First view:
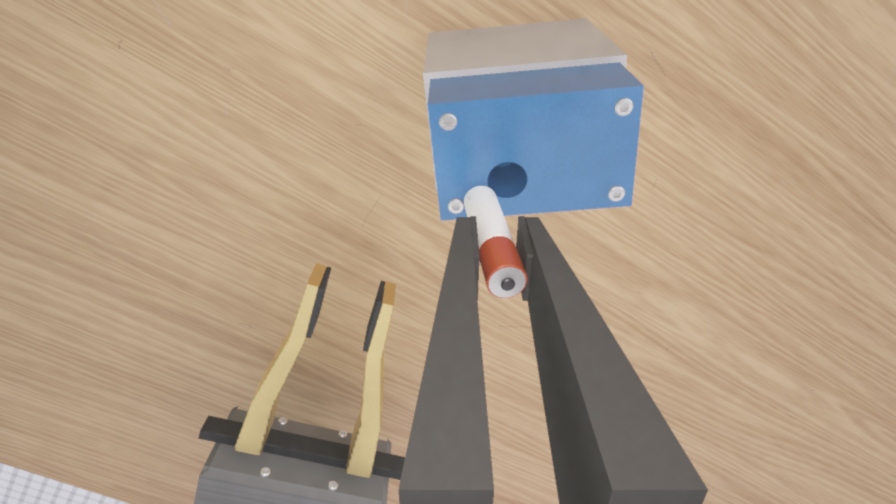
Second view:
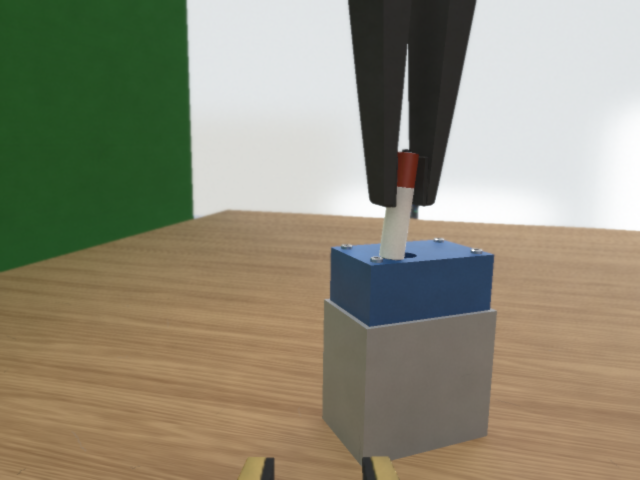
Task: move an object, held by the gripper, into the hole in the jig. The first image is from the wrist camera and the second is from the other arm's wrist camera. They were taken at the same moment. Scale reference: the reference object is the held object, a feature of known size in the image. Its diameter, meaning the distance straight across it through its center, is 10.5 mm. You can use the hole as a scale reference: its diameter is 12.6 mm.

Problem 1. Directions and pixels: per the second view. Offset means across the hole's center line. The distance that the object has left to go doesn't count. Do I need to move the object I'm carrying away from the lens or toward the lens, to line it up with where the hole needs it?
I need to move it away from the lens.

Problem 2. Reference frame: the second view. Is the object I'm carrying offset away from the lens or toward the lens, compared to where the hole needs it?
It's offset toward the lens.

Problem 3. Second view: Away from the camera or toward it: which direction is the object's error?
Toward the camera.

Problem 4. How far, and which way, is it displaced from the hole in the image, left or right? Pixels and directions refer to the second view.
4.6 mm left

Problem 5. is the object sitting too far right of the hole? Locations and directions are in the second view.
no

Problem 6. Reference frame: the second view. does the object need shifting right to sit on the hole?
yes

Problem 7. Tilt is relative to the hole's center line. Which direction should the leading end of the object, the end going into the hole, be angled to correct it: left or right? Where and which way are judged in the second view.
right

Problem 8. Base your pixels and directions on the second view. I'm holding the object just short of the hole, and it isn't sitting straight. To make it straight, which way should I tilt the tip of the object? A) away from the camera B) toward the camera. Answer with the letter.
A

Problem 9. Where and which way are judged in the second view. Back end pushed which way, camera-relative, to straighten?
Toward the camera.
